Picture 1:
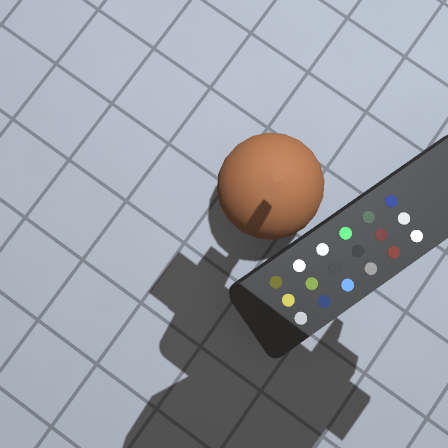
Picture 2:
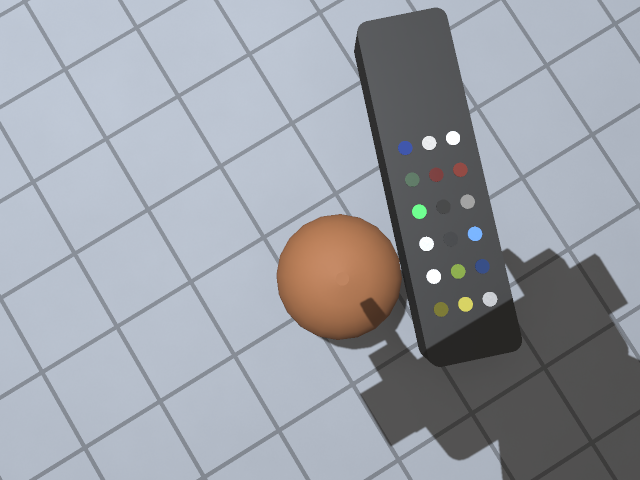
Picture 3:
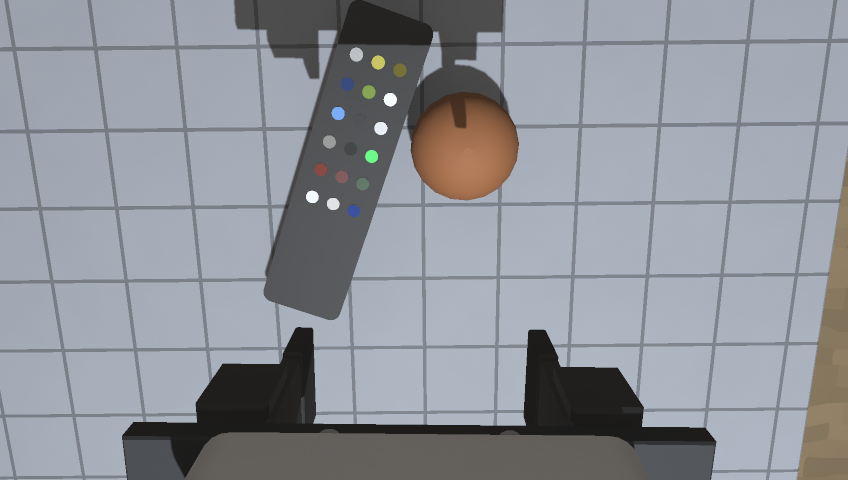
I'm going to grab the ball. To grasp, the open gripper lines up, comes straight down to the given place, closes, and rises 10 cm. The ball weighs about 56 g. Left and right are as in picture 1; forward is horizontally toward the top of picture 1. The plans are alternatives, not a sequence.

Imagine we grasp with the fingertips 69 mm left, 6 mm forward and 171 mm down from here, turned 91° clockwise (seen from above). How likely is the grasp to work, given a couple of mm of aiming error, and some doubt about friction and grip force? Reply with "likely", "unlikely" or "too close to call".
unlikely

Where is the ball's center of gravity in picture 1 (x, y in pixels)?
[269, 187]

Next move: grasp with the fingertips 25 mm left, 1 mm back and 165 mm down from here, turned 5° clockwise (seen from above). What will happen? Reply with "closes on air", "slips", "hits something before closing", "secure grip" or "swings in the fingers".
slips

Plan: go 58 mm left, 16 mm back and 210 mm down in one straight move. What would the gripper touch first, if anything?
The ball
